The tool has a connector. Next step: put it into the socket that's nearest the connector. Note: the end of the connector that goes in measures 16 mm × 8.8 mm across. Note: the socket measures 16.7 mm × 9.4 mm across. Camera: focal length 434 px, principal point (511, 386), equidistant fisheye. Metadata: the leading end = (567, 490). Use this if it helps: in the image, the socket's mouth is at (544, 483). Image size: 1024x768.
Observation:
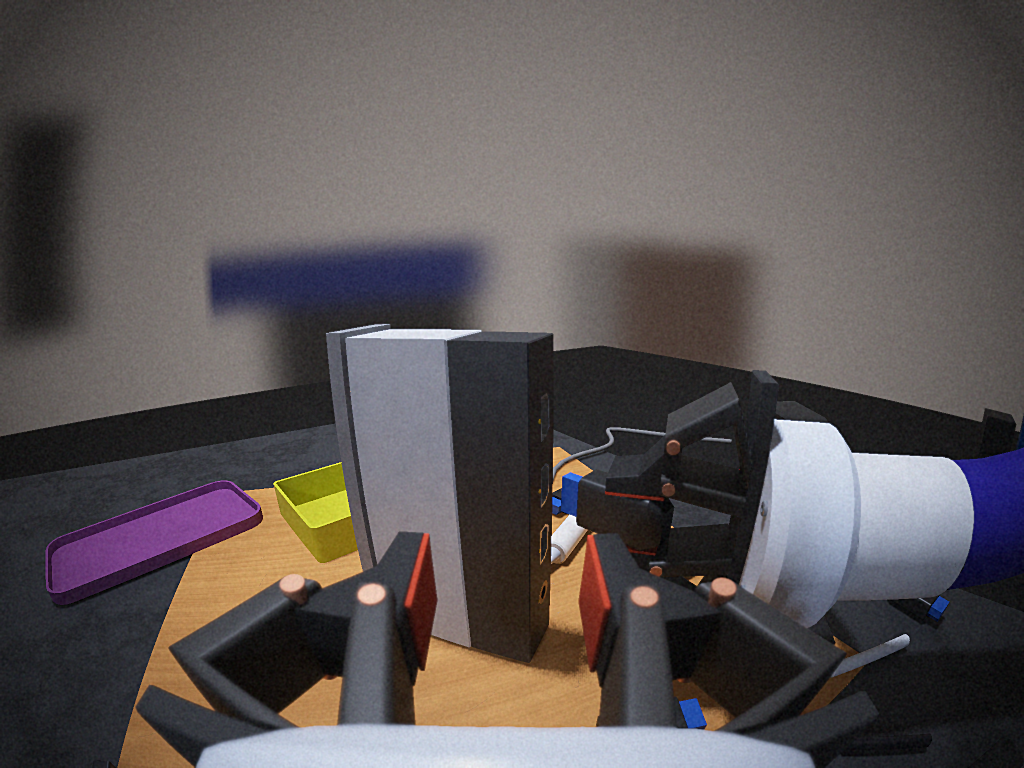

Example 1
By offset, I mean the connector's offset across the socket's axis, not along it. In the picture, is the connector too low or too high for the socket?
It's too low in the picture.
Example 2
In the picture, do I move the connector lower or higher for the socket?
Move it higher in the picture.
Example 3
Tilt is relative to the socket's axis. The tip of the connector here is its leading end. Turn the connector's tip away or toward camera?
toward
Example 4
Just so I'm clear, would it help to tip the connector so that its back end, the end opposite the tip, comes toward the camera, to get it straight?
No
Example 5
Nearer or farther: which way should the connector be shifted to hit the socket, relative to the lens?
Farther
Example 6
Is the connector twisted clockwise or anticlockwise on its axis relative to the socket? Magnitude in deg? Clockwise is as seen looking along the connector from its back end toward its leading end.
0°
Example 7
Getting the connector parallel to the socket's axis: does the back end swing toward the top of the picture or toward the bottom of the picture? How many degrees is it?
Up, 11°
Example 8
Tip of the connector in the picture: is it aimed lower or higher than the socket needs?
higher
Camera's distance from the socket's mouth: 18.8 cm
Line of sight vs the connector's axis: 58°
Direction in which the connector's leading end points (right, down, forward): [-0.72, -0.16, 0.68]
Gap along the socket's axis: 11.2 mm
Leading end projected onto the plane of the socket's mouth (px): (542, 486)
